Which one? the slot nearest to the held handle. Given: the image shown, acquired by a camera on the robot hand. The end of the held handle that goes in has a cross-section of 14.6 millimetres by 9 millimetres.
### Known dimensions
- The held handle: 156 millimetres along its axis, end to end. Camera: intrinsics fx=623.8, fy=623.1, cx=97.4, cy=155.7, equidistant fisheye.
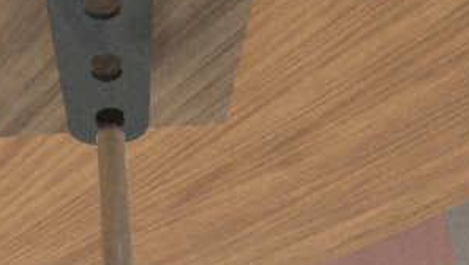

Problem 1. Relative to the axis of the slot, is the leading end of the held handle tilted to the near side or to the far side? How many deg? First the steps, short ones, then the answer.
If it were straight, the held handle would be seen about 59° from end-on
It's seen about 54° from end-on
Its back end leans 59 - 54 = 5° to the near side, so its leading end points to the far side
=> far side, 5°
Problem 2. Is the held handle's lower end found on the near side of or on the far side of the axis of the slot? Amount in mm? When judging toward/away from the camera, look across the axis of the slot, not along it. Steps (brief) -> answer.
Leading end at (110, 131), slot at (106, 67)
Gap along the axis ≈ 31.8 mm
Pushed straight in, it lands at (105, 54)
Its miss has a component of 13.2 px to the near side
Scale that way ≈ 1.67 px/mm
Offset = 13.2 / 1.67 = 7.9 mm
=> near side, 7.9 mm
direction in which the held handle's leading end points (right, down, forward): [-0.04, -0.83, 0.55]
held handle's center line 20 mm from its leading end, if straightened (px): (113, 186)
